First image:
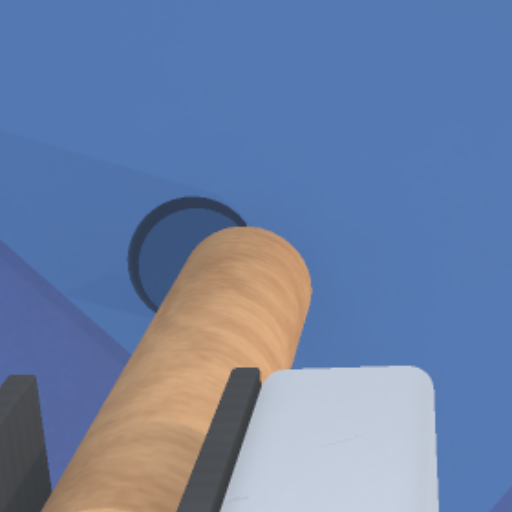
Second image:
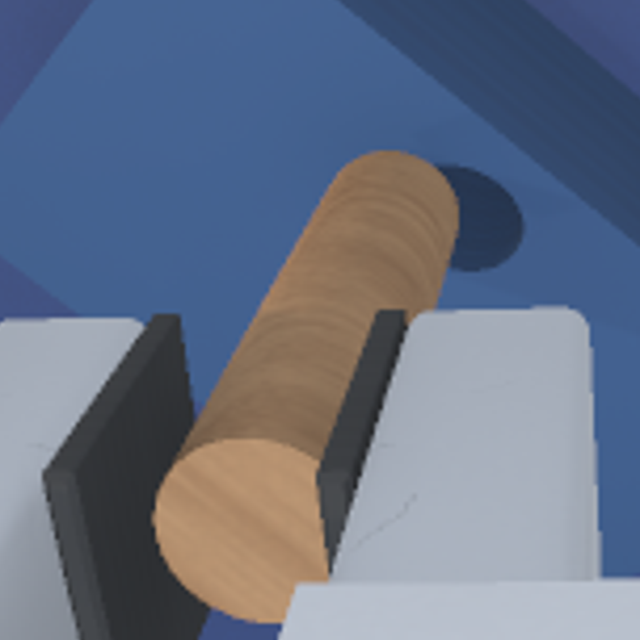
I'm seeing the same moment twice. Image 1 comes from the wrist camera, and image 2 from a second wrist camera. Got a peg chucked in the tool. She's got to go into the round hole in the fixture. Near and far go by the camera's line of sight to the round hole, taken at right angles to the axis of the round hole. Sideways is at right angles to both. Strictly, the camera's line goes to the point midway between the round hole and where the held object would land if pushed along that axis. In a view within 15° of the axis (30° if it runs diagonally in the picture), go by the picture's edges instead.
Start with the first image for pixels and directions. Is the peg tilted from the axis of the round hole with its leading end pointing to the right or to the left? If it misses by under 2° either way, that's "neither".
right
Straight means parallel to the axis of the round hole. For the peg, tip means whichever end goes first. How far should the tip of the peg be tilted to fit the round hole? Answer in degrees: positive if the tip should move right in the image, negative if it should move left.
-9°
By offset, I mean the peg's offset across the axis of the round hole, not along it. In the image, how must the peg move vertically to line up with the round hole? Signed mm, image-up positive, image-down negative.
+3 mm
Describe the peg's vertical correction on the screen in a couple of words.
Move it up
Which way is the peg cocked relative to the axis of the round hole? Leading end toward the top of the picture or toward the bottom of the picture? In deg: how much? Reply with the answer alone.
up, 20°
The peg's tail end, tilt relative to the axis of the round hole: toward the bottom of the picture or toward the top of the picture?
down
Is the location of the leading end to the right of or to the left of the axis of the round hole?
right
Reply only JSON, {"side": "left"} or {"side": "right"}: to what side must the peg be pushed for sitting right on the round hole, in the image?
{"side": "left"}
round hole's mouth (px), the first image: (193, 260)
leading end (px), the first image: (246, 287)
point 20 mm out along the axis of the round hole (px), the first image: (189, 255)
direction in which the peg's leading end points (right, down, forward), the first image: [-0.02, -0.32, 0.95]
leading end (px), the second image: (391, 215)
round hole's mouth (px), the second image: (457, 219)
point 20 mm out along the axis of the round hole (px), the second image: (411, 337)
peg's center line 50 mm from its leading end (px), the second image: (306, 416)
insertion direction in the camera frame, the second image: [0.14, -0.61, 0.78]
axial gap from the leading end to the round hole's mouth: 5 mm
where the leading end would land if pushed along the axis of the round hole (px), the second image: (402, 191)
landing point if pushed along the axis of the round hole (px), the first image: (246, 288)
